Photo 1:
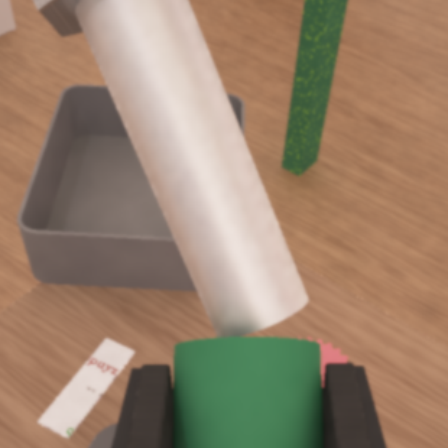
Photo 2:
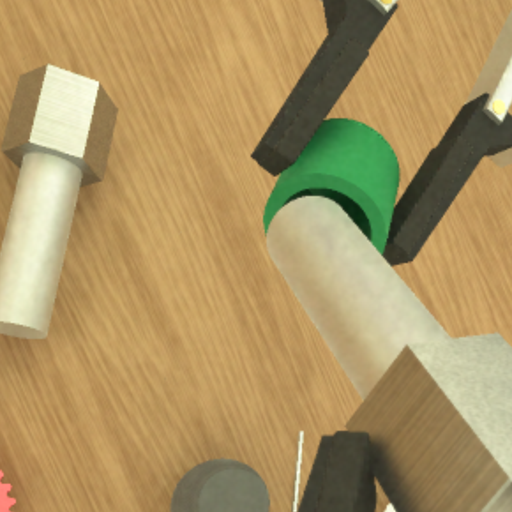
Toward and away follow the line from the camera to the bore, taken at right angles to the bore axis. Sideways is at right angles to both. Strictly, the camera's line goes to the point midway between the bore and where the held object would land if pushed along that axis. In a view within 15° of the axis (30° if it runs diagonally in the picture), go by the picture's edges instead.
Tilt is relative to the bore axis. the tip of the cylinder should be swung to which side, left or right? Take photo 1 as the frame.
left
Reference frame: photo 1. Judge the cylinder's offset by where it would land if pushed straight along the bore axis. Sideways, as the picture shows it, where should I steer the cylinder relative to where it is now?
Further left
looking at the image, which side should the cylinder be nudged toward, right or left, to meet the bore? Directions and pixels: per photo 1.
left
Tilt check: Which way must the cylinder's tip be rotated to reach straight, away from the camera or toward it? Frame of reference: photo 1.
The tip must be rotated 22° toward the camera.
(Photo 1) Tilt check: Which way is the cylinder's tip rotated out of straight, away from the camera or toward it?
The tip is rotated 22° away from the camera.
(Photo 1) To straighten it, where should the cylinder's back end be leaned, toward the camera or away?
It should be leaned away from the camera.
